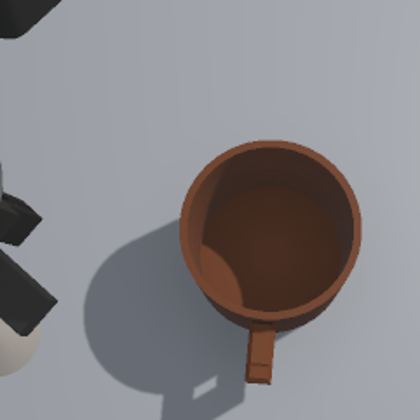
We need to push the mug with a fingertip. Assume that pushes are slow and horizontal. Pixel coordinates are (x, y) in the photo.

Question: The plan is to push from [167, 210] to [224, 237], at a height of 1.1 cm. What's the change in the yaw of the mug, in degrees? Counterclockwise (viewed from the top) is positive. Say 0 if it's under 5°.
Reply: 0
